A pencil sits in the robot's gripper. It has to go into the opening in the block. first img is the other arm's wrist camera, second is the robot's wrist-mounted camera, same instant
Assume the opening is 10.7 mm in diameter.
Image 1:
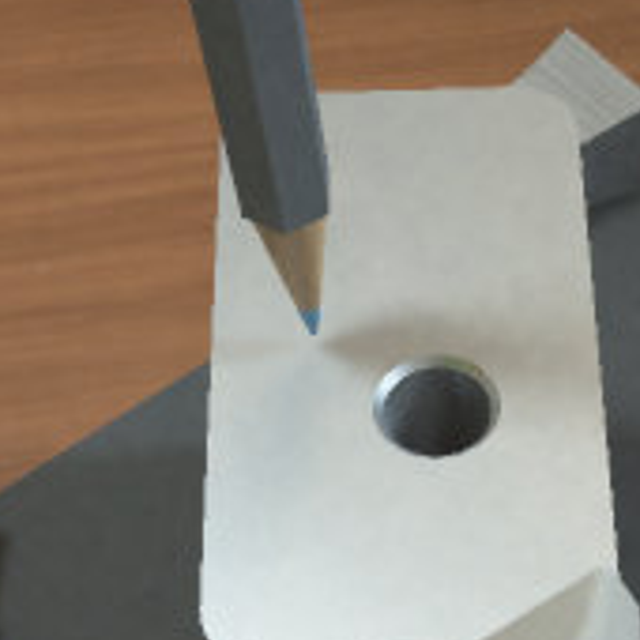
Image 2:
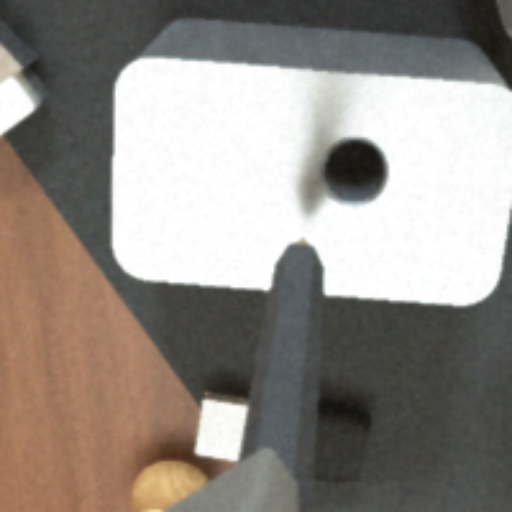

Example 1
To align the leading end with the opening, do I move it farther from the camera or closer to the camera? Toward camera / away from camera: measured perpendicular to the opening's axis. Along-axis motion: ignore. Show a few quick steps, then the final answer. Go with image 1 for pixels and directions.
Leading end at (313, 331), opening at (436, 406)
Gap along the axis ≈ 1.9 mm
Pushed straight in, it lands at (316, 344)
Its miss has a component of 75.9 px farther from the camera
Scale that way ≈ 8.19 px/mm
Offset = 75.9 / 8.19 = 9.3 mm
So: closer
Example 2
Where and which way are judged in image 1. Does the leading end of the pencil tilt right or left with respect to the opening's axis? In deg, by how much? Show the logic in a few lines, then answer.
Leading end at (313, 331)
30 mm back along its center line: (262, 80)
If it were straight, that would be at (265, 82)
The difference has a component of 2.0 px left
At about 12.59 px/mm, that's 2.0 / 12.59 = 0.2 mm
Its back end leans asin(0.2 / 30) = 0° that way
So: 0 degrees
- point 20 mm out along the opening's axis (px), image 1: (423, 260)
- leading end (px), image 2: (303, 238)
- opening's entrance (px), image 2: (354, 172)
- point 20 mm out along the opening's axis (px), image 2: (356, 198)
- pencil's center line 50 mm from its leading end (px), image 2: (292, 328)
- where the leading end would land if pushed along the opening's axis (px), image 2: (303, 235)
